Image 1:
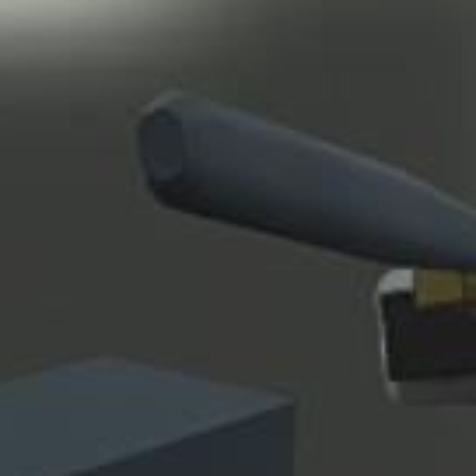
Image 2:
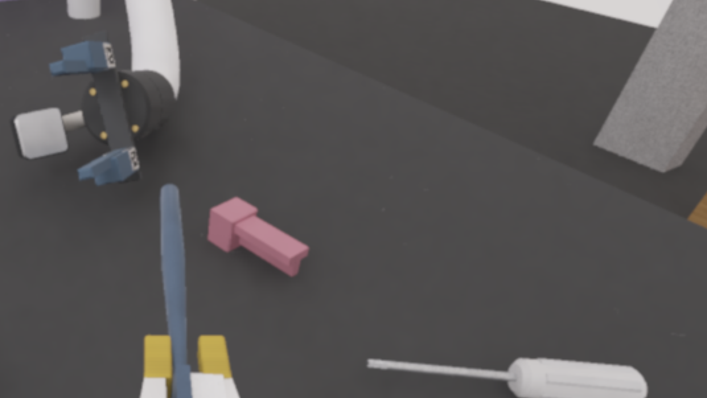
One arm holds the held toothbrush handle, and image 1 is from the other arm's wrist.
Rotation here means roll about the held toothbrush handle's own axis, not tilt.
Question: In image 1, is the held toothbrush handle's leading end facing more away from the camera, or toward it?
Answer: Toward
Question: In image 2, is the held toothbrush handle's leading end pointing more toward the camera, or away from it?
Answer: Away
